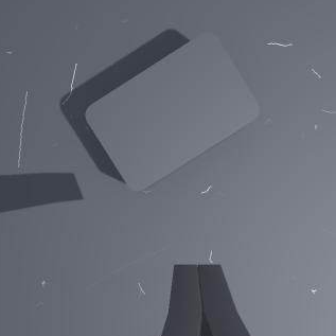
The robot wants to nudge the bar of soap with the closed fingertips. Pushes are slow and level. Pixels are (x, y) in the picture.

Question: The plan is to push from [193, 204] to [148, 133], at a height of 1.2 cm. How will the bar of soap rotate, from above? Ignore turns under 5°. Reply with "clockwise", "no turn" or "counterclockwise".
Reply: clockwise

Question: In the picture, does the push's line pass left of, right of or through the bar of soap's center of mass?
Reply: Left of it

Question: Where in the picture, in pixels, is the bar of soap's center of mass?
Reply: [172, 117]

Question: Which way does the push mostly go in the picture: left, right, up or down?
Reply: up
